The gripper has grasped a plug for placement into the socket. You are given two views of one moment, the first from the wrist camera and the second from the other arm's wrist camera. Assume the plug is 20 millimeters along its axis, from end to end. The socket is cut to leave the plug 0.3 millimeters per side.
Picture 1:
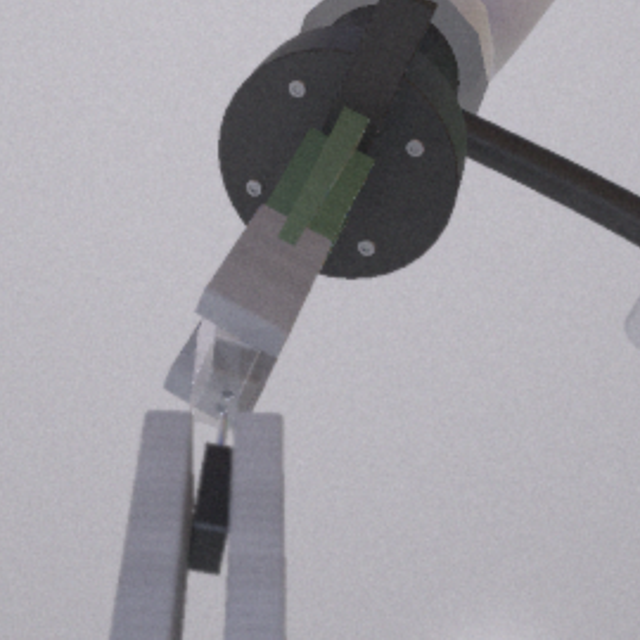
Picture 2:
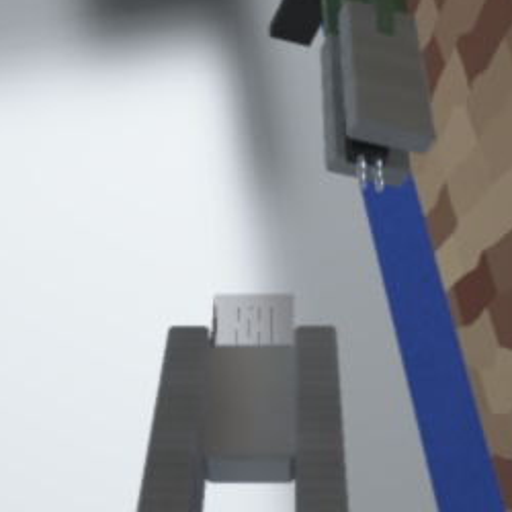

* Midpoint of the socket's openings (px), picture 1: x=224, y=402
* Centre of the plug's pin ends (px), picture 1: x=223, y=425
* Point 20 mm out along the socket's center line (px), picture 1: x=218, y=498
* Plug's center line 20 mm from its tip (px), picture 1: x=206, y=548
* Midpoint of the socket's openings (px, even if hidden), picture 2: x=254, y=307
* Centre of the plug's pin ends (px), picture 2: x=370, y=188
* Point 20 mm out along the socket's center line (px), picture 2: x=258, y=201
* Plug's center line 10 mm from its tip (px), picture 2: x=366, y=148
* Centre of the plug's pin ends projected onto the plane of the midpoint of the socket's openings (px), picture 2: x=383, y=327
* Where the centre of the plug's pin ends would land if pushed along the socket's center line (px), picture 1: x=230, y=299

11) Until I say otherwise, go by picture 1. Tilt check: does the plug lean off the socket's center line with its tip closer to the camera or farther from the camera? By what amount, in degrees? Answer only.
Farther, 1 deg

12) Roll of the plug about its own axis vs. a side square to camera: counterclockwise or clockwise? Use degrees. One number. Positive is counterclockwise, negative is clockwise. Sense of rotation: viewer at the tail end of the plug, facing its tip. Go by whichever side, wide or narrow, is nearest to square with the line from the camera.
-3

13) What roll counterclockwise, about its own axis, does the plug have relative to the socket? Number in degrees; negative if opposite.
11

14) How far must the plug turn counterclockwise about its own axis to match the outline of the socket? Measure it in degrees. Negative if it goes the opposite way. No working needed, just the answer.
-11

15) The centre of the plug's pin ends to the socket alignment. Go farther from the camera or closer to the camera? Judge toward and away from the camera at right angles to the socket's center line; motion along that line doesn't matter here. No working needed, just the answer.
Farther

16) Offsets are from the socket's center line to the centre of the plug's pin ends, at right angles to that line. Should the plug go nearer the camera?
No

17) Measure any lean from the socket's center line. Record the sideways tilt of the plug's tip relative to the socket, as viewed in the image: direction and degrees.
Right, 3°

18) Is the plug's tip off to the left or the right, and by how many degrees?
The right, 3°

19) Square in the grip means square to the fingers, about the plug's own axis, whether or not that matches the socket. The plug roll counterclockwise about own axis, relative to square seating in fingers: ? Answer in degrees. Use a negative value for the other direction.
-8

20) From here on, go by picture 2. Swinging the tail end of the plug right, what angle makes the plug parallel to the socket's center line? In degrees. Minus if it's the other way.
0

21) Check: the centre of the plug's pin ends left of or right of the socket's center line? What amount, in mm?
Right, 21.6 mm

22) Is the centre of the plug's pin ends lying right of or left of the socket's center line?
Right
